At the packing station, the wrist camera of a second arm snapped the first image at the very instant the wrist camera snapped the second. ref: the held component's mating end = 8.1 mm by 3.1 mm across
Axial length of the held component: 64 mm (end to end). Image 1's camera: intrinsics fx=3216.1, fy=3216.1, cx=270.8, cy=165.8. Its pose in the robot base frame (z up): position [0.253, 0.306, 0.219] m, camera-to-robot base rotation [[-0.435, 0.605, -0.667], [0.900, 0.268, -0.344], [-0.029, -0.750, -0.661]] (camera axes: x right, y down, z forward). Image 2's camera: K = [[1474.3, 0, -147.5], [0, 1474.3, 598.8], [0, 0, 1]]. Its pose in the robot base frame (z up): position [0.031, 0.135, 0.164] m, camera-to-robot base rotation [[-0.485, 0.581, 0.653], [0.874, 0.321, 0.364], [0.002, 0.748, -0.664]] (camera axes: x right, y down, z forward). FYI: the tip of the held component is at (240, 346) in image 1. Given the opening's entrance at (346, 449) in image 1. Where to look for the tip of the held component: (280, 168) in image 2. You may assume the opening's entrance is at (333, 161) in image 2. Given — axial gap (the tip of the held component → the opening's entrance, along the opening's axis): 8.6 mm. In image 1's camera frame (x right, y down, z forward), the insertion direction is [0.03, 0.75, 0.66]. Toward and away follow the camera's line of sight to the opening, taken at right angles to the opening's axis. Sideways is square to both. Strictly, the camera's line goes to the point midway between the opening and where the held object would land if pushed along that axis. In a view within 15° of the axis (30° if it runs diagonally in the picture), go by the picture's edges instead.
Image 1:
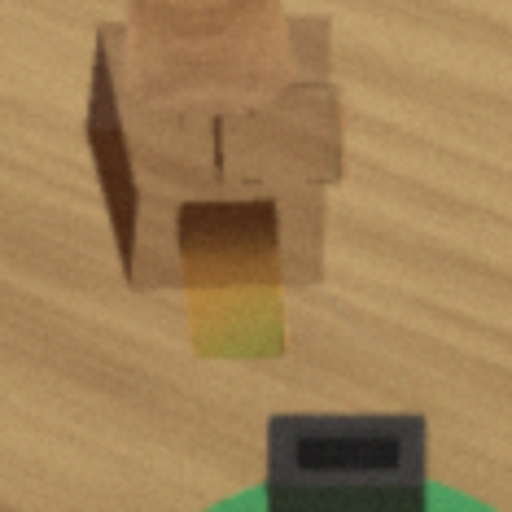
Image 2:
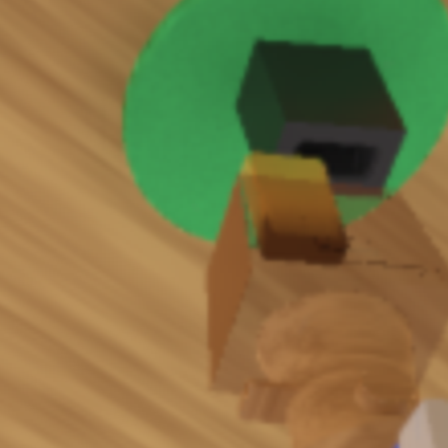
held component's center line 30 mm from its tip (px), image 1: (210, 67)
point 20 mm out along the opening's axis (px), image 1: (342, 278)
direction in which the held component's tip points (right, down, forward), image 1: [0.07, 0.76, 0.64]
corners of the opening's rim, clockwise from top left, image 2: (300, 142), (378, 148), (367, 178), (289, 173)
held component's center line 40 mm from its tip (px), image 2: (355, 417)
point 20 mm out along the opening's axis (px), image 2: (377, 270)
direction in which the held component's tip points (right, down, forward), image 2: [0.04, -0.73, 0.68]
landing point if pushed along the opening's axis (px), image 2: (265, 124)
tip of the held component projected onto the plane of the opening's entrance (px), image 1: (243, 418)
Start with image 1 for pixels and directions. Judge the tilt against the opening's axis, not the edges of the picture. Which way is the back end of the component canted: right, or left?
It's canted left.
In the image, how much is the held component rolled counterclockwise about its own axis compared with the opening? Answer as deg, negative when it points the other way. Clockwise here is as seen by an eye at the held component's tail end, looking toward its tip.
0
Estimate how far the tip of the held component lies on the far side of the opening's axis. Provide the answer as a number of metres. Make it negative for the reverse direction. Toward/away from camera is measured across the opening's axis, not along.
0.0041
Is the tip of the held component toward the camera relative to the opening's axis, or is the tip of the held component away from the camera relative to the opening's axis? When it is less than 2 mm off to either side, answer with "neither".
away
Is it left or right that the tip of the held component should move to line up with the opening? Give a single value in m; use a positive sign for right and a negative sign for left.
0.0086
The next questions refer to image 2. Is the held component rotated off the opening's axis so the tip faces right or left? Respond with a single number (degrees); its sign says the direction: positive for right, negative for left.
1
